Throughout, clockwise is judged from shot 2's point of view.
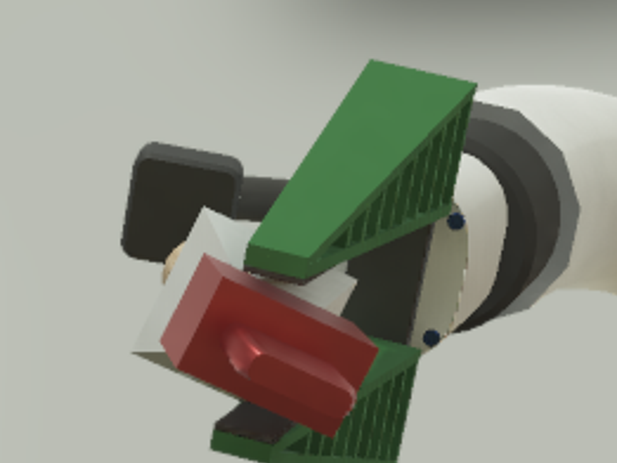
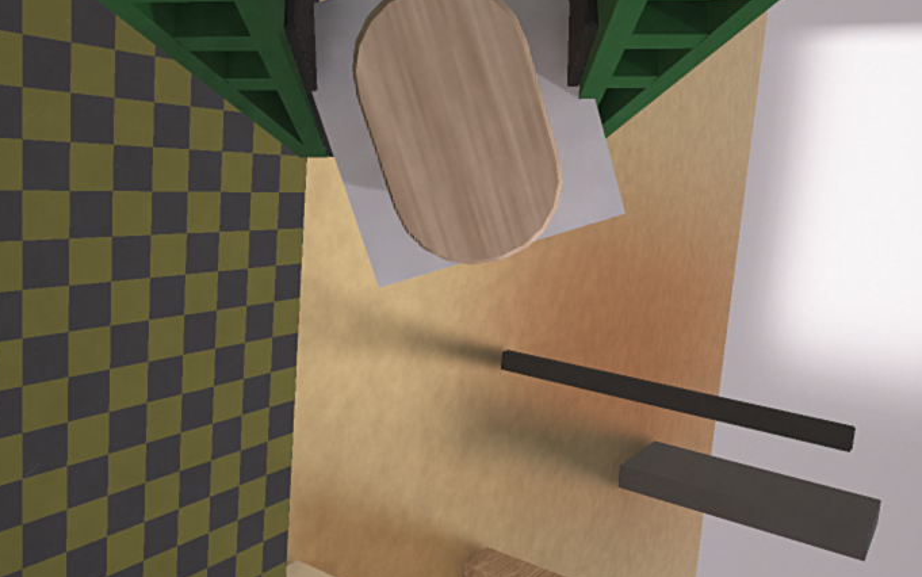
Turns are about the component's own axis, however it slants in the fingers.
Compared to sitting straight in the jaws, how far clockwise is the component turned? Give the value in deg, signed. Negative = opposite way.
-17
